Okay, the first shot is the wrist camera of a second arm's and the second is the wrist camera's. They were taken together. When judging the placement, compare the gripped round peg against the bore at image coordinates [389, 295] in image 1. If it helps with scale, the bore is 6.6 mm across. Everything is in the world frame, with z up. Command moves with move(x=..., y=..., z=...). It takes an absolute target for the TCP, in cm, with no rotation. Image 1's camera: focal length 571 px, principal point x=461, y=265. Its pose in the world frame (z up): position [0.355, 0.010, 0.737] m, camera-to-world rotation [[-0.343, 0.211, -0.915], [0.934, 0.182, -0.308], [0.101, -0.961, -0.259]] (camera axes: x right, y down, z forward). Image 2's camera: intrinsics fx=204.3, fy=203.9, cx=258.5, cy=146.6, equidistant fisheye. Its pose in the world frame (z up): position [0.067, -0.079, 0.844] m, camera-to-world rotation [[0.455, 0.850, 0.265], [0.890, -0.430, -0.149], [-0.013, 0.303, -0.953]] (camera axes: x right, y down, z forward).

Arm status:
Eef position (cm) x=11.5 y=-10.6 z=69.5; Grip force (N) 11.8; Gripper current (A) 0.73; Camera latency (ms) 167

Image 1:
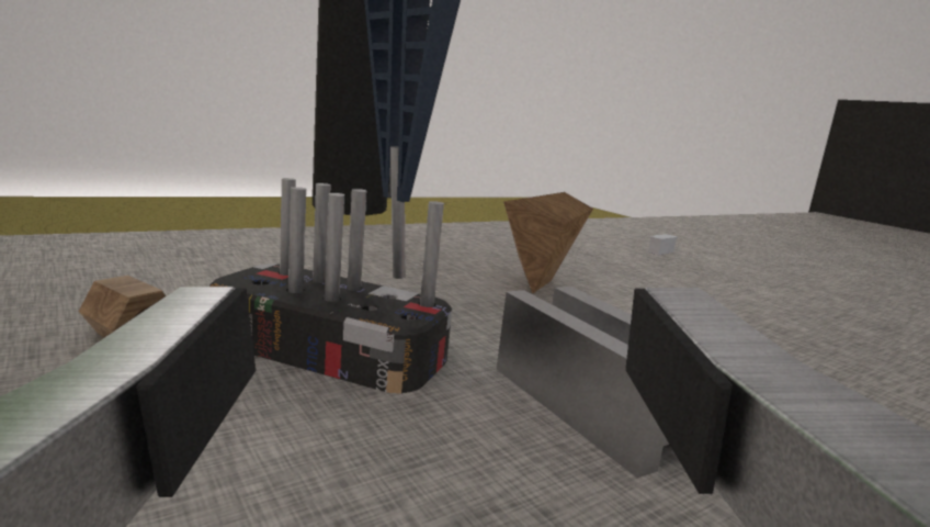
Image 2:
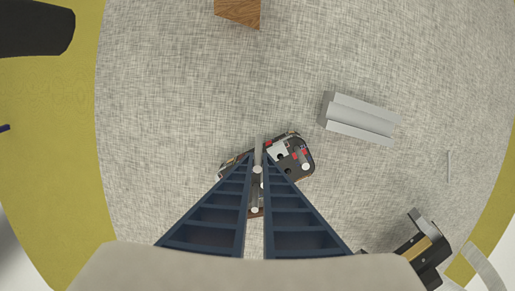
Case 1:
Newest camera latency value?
167 ms

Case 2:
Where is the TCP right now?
x=11.5 y=-10.6 z=69.5

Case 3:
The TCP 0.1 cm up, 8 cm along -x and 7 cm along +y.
move(x=3.5, y=-3.6, z=69.6)
